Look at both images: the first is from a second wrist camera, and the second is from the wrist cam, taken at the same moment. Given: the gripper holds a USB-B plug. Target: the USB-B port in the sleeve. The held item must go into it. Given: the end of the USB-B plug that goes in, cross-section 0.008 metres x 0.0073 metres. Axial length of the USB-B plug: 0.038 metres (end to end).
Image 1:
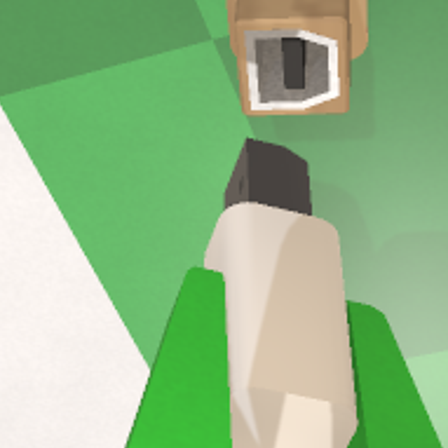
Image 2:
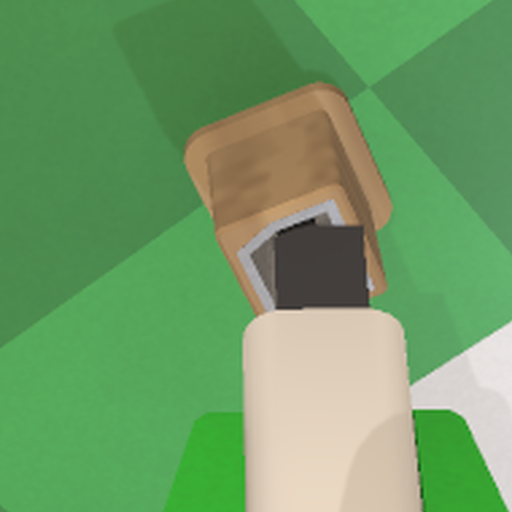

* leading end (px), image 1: [267, 172]
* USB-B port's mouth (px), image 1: [292, 69]
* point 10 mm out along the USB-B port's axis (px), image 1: [289, 127]
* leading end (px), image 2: [317, 262]
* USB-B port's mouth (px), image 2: [302, 264]
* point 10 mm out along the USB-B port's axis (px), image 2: [314, 330]
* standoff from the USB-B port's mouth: 9.7 mm
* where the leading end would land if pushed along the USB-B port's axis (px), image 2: [306, 198]
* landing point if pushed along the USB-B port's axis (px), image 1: [270, 116]
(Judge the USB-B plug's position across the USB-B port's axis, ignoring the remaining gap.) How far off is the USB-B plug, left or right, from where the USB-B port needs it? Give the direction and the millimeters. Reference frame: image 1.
2.1 mm left
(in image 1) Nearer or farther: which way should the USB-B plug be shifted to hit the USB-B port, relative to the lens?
Nearer
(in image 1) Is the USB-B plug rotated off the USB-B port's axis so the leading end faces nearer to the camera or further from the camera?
further
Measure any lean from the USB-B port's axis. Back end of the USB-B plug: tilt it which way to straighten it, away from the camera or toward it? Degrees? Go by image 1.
Away from the camera, 2.1°
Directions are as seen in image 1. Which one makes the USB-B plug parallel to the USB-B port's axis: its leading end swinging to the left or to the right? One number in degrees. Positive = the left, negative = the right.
-4.4
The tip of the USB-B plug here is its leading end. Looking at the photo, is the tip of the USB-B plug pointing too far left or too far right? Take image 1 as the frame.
It's pointing too far left.
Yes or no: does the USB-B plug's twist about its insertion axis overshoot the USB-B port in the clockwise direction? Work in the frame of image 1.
Yes
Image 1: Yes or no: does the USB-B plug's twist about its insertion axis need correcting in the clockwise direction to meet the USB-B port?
No
